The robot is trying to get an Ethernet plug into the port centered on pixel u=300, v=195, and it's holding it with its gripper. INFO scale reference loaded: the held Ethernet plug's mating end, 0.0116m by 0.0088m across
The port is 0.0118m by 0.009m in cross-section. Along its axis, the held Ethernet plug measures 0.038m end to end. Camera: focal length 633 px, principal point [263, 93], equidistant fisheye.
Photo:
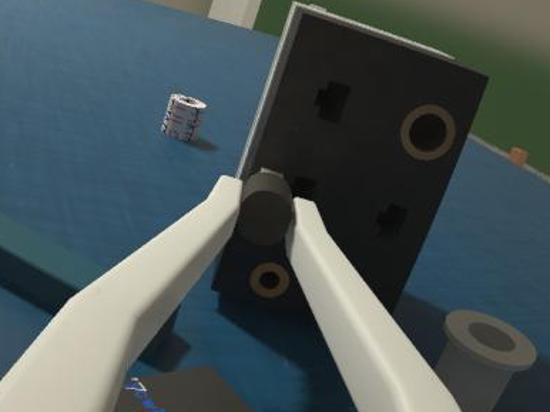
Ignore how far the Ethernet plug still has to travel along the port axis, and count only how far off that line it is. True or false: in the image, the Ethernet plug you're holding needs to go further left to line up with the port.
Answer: False
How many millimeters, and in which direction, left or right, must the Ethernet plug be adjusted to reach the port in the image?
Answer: 10.3 mm, right
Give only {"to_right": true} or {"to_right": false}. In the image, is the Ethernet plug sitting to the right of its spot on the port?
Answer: {"to_right": false}
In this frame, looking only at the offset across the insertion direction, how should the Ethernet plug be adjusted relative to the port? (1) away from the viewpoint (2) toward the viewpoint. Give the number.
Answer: 1
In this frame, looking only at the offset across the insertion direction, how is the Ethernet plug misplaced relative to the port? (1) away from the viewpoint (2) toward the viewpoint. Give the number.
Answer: 2
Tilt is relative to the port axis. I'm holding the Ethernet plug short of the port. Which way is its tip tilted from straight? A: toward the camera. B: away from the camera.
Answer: B
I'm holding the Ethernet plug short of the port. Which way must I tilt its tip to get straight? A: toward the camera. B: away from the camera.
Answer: A
